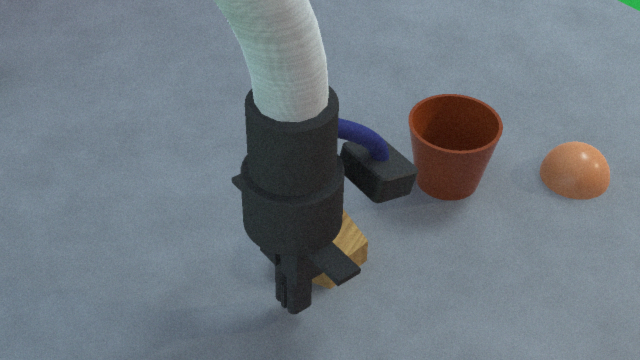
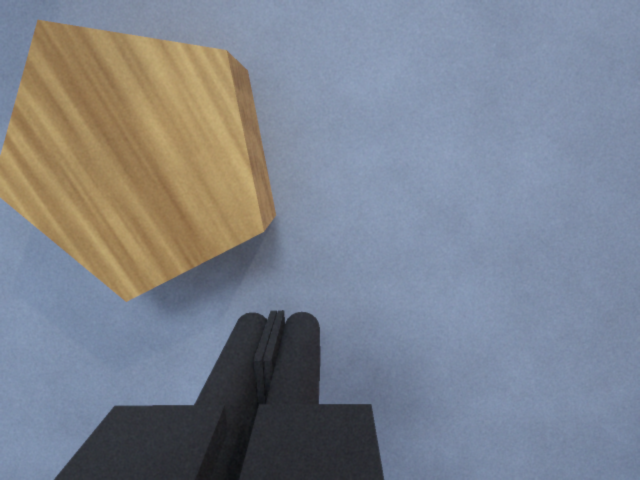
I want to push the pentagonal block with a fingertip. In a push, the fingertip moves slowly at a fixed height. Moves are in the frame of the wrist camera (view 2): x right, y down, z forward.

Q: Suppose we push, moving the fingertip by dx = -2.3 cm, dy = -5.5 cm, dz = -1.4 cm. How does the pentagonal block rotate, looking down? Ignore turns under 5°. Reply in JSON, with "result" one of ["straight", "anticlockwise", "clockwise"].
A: {"result": "anticlockwise"}

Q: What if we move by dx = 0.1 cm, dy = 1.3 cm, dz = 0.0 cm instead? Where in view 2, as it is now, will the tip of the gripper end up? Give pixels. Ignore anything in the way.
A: (282, 380)

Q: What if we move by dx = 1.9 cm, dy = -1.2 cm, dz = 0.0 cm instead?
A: (336, 303)

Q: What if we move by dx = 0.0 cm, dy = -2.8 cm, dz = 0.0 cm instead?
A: (279, 257)

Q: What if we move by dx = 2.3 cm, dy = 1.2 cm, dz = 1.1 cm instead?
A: (346, 364)
